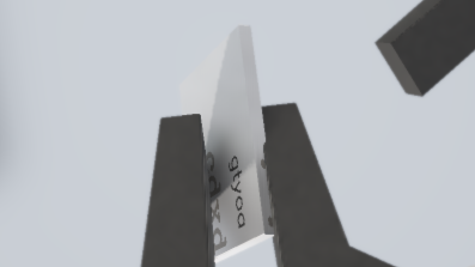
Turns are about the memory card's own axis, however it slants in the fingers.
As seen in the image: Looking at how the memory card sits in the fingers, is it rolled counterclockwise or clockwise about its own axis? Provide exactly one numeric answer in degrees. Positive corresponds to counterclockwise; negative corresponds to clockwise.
-28
